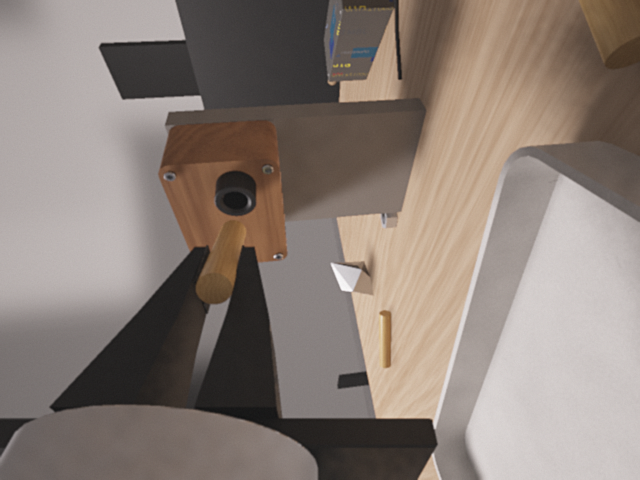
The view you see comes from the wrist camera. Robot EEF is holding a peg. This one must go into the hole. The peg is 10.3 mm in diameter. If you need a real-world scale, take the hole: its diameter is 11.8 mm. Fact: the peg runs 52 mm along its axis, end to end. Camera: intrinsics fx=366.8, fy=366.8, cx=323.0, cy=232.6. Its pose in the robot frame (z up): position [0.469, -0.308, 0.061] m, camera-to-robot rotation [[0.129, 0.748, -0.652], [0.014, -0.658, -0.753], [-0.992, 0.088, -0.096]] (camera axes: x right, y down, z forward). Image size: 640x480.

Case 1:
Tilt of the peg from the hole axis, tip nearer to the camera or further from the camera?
further

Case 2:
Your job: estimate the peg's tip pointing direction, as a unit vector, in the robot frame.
[-0.87, -0.50, 0.00]

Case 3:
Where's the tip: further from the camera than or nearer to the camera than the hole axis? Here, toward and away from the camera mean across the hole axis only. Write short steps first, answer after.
Tip at [233, 231], hole at [235, 202]
Gap along the axis ≈ 21.7 mm
Pushed straight in, it lands at [235, 196]
Its miss has a component of 6.0 px nearer to the camera
Scale that way ≈ 1.57 px/mm
Offset = 6.0 / 1.57 = 3.8 mm
Final answer: nearer

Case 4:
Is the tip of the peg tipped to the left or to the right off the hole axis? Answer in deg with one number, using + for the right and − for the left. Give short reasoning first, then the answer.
Tip at [233, 231]
50 mm back along its center line: [215, 285]
If it were straight, that would be at [229, 342]
The difference has a component of 15.0 px to the left
At about 3.29 px/mm, that's 15.0 / 3.29 = 4.6 mm
Its rear end leans asin(4.6 / 50) = 5° that way, so its tip points to the right
Final answer: 5

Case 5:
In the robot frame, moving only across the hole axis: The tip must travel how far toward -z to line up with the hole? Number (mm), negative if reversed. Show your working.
Move to the right ≈ 0.4 mm, along [0.00, -0.19, -0.98]
Move further from the camera ≈ 3.8 mm, along [0.00, -0.98, 0.19]
z: 0.4 × -0.98 + 3.8 × 0.19 = 0.3 mm
Final answer: -0.3

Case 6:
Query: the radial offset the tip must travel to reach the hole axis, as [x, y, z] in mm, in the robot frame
[0.0, -3.8, 0.3]

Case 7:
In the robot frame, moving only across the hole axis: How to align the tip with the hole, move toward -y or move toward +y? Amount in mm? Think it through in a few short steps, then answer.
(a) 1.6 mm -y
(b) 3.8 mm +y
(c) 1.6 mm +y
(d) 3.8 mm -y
Move to the right ≈ 0.4 mm, along [0.00, -0.19, -0.98]
Move further from the camera ≈ 3.8 mm, along [0.00, -0.98, 0.19]
y: 0.4 × -0.19 + 3.8 × -0.98 = -3.8 mm
Final answer: d

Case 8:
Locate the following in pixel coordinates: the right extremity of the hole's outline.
[248, 203]

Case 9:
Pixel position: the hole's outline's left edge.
[222, 201]

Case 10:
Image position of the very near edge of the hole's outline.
[236, 193]

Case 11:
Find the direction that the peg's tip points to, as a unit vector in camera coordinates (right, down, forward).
[-0.12, -0.32, 0.94]

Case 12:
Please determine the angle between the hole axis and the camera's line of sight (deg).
44

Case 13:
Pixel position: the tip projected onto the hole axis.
[234, 237]

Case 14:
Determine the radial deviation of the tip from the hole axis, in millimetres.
3.9
